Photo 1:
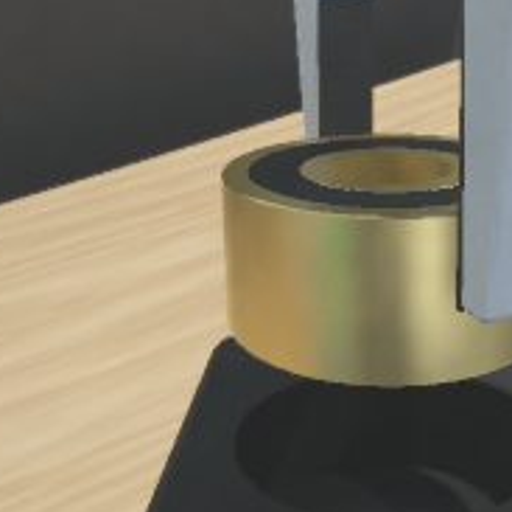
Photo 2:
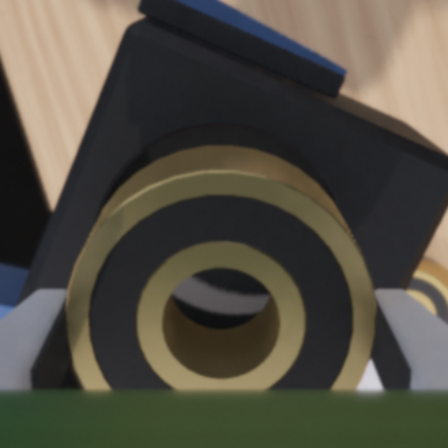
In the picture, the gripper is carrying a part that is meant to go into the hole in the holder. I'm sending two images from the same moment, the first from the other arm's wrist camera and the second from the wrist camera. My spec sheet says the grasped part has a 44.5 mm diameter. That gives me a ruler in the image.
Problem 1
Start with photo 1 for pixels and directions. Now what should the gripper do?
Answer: It's lined up and straight, so push it straight in.
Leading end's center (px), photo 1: (390, 312)
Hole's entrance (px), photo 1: (391, 432)
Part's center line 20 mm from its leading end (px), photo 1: (390, 171)
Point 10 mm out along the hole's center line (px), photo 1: (392, 372)
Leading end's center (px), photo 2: (220, 280)
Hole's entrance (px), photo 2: (220, 250)
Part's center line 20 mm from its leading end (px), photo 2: (221, 322)
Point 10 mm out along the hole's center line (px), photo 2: (220, 265)
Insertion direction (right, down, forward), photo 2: [0.00, -0.29, 0.96]
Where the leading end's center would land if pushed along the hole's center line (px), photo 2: (220, 248)
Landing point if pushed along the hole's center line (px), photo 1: (390, 433)
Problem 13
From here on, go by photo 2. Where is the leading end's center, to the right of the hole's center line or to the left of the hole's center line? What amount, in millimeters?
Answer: 0.0 mm
